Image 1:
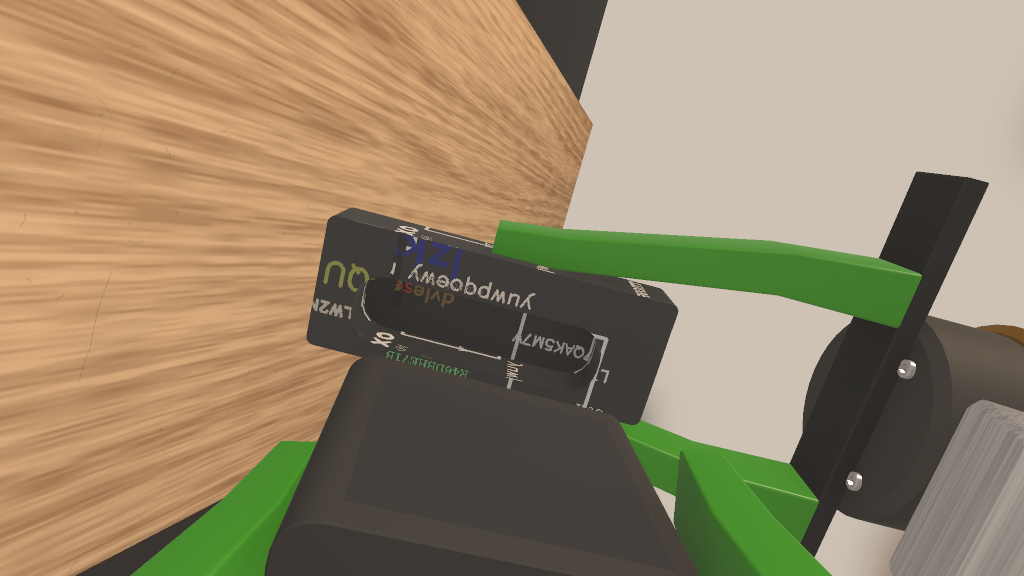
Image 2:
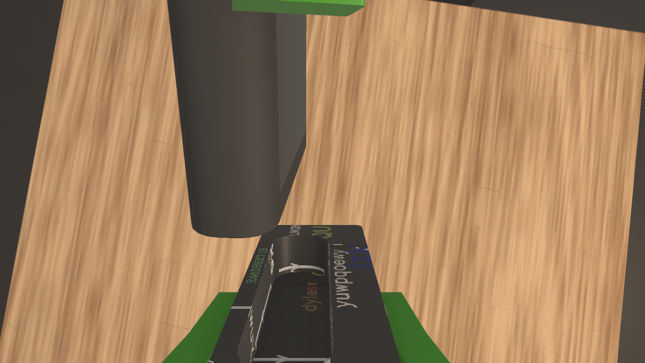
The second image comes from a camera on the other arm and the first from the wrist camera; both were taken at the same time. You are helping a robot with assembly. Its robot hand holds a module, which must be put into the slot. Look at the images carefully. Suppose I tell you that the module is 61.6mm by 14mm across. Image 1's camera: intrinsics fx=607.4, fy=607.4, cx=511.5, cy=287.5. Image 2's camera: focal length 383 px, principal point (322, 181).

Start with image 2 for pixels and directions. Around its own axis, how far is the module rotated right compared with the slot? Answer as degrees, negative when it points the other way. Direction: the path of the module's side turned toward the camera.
-3

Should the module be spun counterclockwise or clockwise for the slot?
Counterclockwise

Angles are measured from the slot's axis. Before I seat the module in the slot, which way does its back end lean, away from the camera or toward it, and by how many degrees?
Toward the camera, by 6 degrees.

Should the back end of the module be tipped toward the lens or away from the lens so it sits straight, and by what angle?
Away from the lens, 6°

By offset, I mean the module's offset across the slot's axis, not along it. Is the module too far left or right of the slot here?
left

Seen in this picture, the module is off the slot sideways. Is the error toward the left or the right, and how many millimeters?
Toward the left, 6.4 mm

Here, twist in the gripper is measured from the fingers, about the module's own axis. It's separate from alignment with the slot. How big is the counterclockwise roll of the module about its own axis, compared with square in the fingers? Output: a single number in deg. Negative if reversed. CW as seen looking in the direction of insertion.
-17

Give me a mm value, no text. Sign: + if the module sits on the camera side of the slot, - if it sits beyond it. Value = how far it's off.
5.6

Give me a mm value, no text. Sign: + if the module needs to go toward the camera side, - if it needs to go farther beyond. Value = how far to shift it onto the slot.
-5.6
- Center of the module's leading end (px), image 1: (487, 413)
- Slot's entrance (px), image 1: (476, 335)
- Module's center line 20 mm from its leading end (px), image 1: (492, 464)
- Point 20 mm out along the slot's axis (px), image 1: (469, 365)
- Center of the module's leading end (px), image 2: (265, 174)
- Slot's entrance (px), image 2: (295, 282)
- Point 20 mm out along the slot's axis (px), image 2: (293, 208)
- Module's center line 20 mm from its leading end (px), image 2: (262, 82)
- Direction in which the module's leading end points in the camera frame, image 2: [-0.01, 0.94, 0.33]
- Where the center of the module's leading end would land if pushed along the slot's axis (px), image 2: (269, 295)
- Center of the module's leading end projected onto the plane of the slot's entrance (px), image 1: (494, 361)

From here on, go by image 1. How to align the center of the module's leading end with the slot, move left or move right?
Left

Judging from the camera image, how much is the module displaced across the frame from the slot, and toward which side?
5.8 mm toward the right
